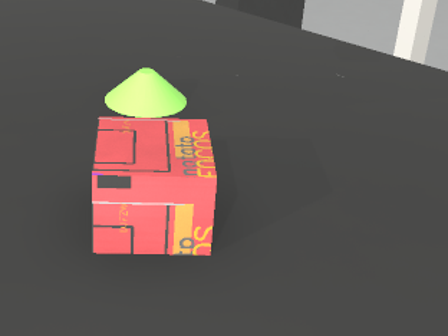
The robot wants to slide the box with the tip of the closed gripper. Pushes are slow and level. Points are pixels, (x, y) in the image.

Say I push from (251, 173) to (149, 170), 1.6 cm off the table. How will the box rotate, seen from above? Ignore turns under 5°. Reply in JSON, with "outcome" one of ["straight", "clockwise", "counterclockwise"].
{"outcome": "counterclockwise"}
